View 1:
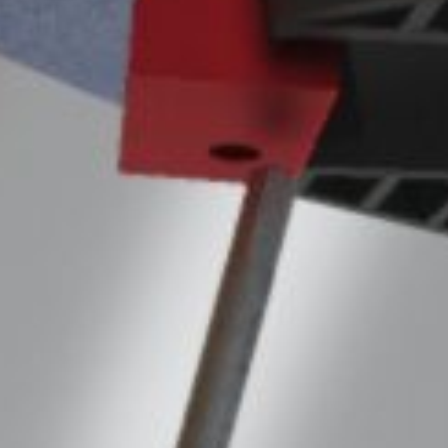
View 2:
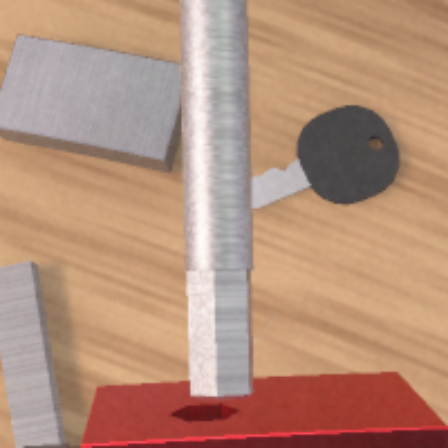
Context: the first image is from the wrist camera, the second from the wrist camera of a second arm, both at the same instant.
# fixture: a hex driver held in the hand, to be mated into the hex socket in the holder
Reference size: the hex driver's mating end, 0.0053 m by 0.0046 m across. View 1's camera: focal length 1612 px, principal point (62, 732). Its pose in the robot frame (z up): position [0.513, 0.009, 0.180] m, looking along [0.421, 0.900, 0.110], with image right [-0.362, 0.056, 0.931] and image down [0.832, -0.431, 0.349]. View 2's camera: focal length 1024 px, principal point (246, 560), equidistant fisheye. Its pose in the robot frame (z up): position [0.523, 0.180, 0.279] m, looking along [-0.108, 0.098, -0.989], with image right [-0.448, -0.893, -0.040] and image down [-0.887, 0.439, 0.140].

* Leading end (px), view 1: (275, 174)
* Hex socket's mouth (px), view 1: (234, 153)
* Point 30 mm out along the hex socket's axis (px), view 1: (208, 441)
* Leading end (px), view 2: (222, 397)
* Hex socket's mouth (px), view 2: (204, 412)
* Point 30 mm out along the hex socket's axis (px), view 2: (189, 47)
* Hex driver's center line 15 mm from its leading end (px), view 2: (218, 207)
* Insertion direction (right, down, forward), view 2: [0.03, 0.92, 0.40]
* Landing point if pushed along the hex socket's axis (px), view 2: (223, 425)
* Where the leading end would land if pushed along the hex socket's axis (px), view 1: (277, 152)
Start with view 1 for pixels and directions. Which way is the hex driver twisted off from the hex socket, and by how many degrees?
Counterclockwise, 19°
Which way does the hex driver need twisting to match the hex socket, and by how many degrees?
Clockwise, 19°
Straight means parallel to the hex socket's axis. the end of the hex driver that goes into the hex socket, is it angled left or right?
right
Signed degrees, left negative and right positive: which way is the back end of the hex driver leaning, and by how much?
-10°
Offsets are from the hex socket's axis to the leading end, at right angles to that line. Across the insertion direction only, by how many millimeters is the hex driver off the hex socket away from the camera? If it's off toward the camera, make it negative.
-1.0 mm
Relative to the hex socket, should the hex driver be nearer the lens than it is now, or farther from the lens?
Farther
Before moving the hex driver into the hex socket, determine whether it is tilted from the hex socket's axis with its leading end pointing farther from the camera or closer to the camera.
Farther
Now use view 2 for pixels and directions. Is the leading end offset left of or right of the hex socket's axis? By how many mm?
1.5 mm right
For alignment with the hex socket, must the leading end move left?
Yes
